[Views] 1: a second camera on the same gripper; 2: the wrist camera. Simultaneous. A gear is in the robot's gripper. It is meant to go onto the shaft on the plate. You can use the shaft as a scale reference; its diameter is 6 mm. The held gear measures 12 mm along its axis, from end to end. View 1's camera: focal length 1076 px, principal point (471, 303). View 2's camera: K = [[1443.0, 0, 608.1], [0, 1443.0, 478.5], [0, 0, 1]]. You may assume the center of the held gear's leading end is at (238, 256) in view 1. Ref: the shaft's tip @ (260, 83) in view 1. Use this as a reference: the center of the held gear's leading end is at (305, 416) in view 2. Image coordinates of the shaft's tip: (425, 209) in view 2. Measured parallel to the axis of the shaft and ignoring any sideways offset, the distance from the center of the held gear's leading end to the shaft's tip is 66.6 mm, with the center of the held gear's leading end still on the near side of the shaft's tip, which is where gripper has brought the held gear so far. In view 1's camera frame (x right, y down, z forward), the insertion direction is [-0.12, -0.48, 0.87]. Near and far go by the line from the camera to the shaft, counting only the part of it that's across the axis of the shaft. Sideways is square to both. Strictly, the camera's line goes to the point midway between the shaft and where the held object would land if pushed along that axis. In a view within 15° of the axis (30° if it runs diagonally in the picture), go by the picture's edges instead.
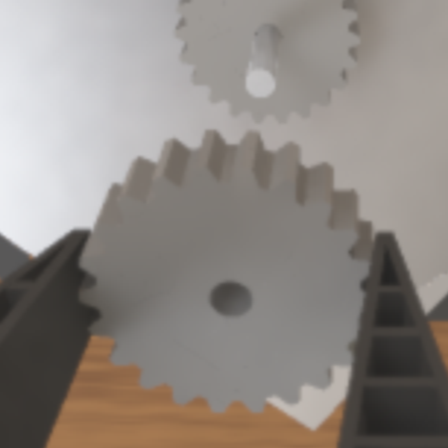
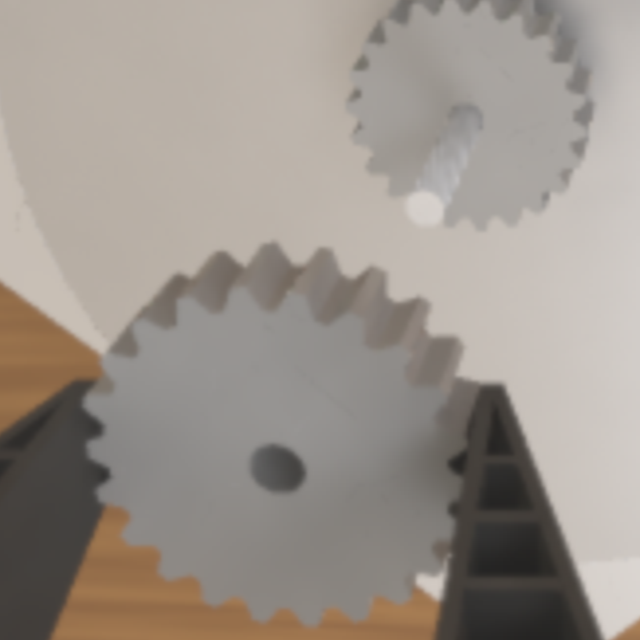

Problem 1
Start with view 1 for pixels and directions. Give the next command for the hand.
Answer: Swing the gear's tail end 5 degrees to the near side, pivoting on its leading end. Shift the gear 1.2 mm left and 6.0 mm to the near side. Then slide it straight on.
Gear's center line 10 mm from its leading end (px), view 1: (232, 292)
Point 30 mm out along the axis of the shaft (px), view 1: (251, 135)
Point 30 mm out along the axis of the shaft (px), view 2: (380, 305)
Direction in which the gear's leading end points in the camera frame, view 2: [0.07, -0.52, 0.85]
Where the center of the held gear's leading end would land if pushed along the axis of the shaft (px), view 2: (424, 172)
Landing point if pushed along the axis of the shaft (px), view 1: (261, 112)
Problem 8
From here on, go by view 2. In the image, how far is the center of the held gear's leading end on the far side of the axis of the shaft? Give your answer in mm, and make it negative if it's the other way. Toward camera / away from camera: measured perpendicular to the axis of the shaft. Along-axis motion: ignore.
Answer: -5.6
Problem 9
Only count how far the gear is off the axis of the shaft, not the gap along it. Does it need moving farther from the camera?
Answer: Yes.
